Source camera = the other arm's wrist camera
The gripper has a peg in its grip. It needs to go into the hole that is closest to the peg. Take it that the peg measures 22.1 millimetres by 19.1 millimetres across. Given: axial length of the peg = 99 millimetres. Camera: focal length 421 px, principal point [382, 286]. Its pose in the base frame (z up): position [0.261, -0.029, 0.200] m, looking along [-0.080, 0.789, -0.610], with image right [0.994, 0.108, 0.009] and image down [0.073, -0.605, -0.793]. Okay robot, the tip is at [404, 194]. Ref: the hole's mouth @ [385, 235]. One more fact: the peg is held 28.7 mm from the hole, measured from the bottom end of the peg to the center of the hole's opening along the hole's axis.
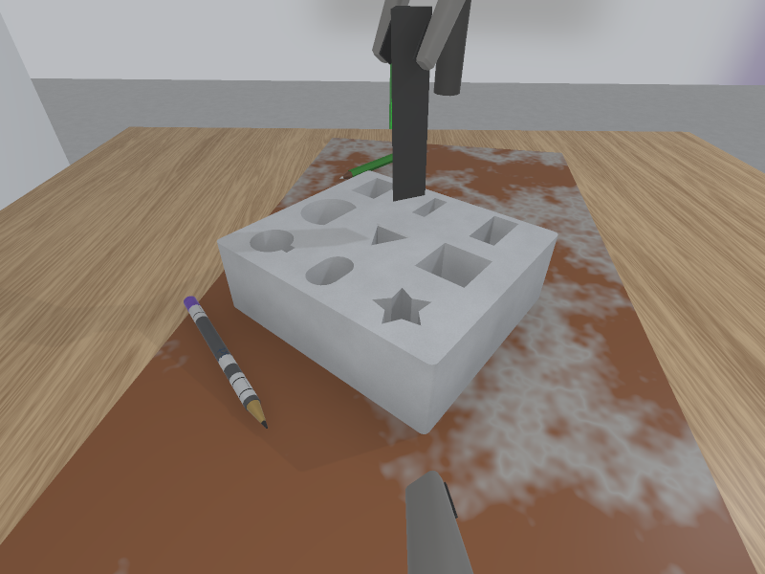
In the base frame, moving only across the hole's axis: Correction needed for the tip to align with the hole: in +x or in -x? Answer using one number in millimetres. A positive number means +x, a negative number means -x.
-12

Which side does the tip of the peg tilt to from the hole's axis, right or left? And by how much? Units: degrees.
Right, 2.0°

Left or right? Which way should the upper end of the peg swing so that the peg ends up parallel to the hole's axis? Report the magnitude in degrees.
Right, 2.0°

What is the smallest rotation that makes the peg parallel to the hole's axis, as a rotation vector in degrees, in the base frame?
[1, 2, 0]

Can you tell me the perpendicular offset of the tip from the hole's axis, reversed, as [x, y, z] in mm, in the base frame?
[-11.5, -3.1, 0.0]

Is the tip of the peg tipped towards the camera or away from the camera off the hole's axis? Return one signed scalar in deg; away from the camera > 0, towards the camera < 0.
-0.8

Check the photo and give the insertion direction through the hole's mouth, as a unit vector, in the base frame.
[0.00, 0.00, -1.00]

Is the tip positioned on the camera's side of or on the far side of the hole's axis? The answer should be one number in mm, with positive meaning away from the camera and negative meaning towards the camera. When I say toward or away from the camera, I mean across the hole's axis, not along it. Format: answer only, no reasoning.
+2

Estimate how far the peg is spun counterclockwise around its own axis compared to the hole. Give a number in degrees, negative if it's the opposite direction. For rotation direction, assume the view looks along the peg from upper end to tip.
+1.0

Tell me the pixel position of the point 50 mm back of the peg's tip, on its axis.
[405, 111]

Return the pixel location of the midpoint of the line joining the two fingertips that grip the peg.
[401, 62]

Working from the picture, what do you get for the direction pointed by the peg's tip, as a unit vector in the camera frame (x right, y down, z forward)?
[0.02, 0.80, 0.60]

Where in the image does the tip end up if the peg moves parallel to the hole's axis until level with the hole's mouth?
[403, 233]
